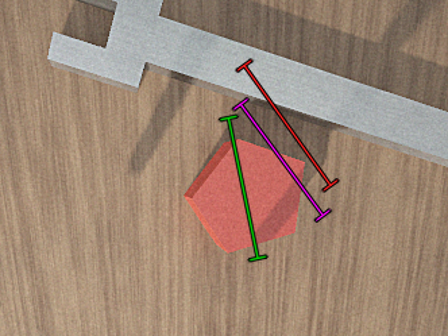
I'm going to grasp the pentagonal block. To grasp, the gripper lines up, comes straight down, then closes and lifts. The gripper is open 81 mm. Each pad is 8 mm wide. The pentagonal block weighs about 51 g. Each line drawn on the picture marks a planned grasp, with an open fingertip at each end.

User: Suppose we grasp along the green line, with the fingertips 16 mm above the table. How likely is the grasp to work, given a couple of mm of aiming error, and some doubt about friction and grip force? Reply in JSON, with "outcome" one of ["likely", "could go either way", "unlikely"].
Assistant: {"outcome": "likely"}
